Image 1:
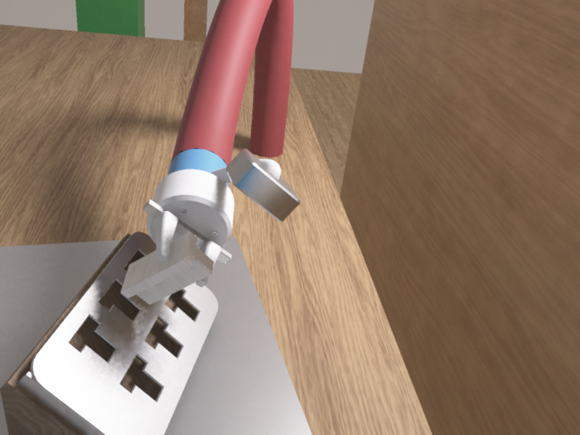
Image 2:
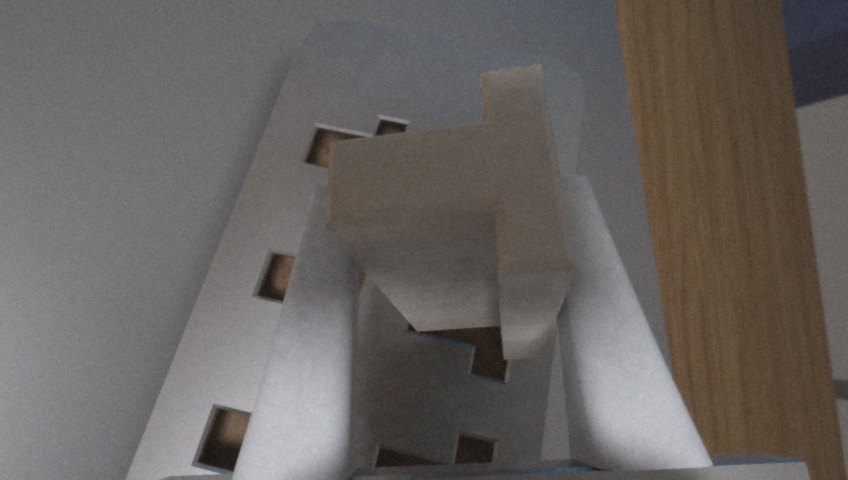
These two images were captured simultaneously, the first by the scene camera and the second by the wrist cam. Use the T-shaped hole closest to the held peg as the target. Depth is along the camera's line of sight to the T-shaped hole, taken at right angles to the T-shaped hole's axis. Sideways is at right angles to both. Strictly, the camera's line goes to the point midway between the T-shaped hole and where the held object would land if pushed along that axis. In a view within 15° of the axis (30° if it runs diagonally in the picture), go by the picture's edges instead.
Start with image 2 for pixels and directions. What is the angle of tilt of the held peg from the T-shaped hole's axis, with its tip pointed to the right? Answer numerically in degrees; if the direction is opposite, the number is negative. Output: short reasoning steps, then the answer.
Tip at (473, 303)
50 mm back along its center line: (453, 229)
If it were straight, that would be at (505, 243)
The difference has a component of 50.2 px to the left
At about 5.86 px/mm, that's 50.2 / 5.86 = 8.6 mm
Its back end leans asin(8.6 / 50) = 10° that way, so its tip points to the right
=> 10

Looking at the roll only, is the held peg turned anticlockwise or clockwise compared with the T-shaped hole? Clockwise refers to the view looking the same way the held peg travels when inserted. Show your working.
Across its tip, its midline runs from (421, 307) to (526, 299)
Matched to the T-shaped hole, that would run from (423, 294) to (526, 313)
So it's rolled about 15° anticlockwise
=> anticlockwise

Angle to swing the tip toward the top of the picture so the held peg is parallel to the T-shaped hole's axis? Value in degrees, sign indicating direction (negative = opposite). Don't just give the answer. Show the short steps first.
Tip at (473, 303)
50 mm back along its center line: (453, 229)
If it were straight, that would be at (505, 243)
The difference has a component of 15.5 px toward the top of the picture
At about 5.51 px/mm, that's 15.5 / 5.51 = 2.8 mm
Its back end leans asin(2.8 / 50) = 3° that way, so its tip points toward the bottom of the picture
=> 3
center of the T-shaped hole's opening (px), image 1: (122, 302)
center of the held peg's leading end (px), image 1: (137, 289)
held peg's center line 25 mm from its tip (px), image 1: (159, 278)
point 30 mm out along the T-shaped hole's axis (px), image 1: (143, 285)
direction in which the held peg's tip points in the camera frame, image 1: [-0.82, 0.41, 0.40]
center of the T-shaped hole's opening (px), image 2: (462, 317)
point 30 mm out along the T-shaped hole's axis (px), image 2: (472, 296)
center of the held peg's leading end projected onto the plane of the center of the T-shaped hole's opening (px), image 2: (465, 318)
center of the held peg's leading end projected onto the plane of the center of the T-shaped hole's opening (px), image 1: (122, 302)
